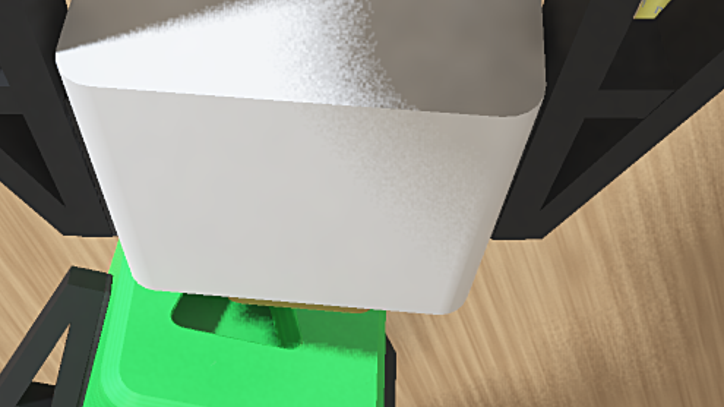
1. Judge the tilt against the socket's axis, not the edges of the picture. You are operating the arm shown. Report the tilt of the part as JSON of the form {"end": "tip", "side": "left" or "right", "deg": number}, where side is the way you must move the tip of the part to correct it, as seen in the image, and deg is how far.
{"end": "tip", "side": "left", "deg": 19}
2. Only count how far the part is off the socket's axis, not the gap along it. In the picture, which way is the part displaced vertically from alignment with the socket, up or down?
Down
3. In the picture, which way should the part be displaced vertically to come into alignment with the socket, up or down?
Up
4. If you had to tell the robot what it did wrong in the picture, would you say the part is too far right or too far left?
I'd say it's too far right.
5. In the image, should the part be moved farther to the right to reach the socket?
No
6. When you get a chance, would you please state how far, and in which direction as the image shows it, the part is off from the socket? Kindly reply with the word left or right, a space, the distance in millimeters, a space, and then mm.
right 3.6 mm
